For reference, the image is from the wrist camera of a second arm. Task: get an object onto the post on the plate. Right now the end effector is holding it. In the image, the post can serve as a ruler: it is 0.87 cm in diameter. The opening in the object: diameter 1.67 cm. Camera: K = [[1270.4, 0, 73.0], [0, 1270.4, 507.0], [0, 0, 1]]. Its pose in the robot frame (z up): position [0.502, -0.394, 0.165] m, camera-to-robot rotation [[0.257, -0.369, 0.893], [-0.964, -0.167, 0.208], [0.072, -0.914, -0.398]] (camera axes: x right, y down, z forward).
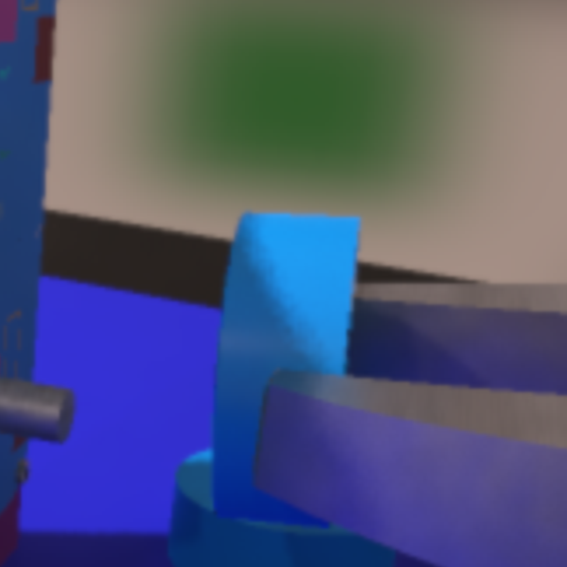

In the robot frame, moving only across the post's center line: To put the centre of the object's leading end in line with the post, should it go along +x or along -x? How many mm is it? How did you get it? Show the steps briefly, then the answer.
Move toward the bottom of the picture ≈ 11.7 mm, along [-0.32, 0.01, -0.95]
Move to the far side ≈ -11.1 mm, along [0.95, -0.04, -0.32]
x: 11.7 × -0.32 + -11.1 × 0.95 = -14.3 mm
=> 14.3 mm -x
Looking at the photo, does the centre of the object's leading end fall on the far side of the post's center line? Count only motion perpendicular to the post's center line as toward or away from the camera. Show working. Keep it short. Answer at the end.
Leading end at [232, 367], post at [66, 416]
Gap along the axis ≈ 22.4 mm
Pushed straight on, it lands at [96, 345]
Its miss has a component of 18.0 px to the far side
Scale that way ≈ 1.62 px/mm
Offset = 18.0 / 1.62 = 11.1 mm
=> yes
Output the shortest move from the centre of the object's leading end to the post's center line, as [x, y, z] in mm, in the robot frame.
[-14.2, 0.6, -7.6]
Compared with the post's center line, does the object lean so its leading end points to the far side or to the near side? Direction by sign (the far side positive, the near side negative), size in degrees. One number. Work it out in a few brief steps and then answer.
If it were straight, the object would be seen about 82° from end-on
It's seen about 84° from end-on
Its back end leans 84 - 82 = 2° to the far side, so its leading end points to the near side
=> -2
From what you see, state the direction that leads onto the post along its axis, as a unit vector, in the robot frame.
[0.04, 1.00, 0.00]
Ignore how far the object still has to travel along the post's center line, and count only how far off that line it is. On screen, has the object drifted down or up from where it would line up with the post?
Up
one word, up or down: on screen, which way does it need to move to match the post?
down
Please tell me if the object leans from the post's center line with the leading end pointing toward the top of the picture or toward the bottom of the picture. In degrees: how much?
5° down
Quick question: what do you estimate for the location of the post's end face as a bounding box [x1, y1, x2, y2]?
[57, 389, 75, 444]
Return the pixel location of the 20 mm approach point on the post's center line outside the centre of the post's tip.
[192, 438]
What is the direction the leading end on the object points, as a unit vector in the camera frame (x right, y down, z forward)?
[-0.97, -0.10, 0.21]
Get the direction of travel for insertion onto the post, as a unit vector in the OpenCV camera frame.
[-0.95, -0.18, 0.25]
